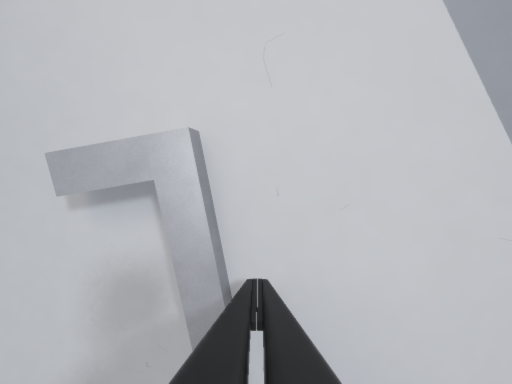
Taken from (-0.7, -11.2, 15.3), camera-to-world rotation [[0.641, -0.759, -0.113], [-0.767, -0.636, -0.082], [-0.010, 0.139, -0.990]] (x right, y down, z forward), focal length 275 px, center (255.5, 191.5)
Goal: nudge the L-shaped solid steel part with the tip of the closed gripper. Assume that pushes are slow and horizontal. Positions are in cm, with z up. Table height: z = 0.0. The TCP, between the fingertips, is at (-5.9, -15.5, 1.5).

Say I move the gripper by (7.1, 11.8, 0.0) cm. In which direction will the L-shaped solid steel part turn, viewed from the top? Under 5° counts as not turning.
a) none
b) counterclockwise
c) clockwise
a
